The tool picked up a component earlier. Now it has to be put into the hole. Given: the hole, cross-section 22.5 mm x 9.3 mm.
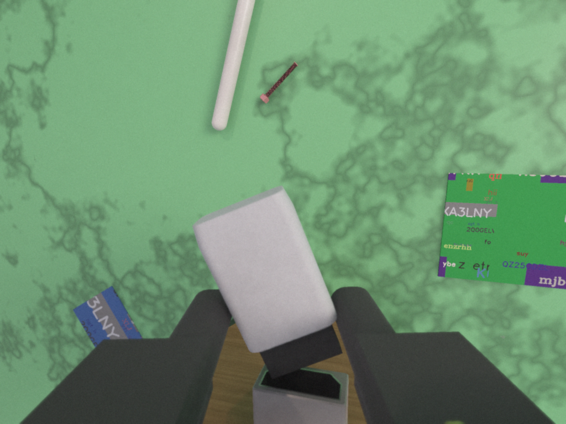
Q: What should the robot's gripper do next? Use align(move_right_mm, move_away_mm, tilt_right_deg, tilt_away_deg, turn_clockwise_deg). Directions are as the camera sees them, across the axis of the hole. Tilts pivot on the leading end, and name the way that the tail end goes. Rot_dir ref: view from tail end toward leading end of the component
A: align(-1.3, -5.0, 21, 5, 16)
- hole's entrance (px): (301, 380)
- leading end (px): (306, 356)
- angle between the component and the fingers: 87°
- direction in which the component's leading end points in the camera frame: [0.37, 0.91, 0.21]
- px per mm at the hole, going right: 3.4
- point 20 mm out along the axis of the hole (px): (301, 317)
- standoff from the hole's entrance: 4.3 mm
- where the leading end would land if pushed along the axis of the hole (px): (306, 369)
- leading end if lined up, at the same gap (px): (301, 367)
